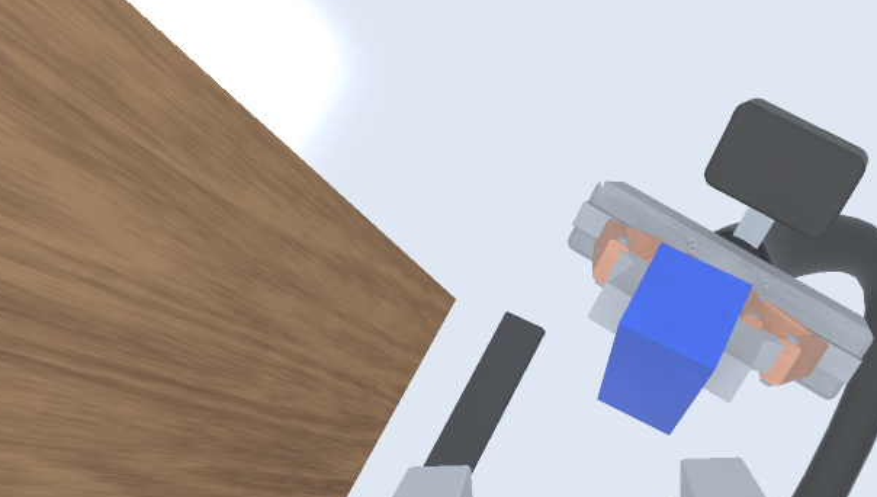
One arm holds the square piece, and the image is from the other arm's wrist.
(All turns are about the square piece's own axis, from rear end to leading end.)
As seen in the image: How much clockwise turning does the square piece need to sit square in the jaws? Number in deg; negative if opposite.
6
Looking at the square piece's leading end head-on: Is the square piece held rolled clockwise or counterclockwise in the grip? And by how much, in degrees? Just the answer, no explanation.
Counterclockwise, 6 degrees
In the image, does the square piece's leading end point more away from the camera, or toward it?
Toward
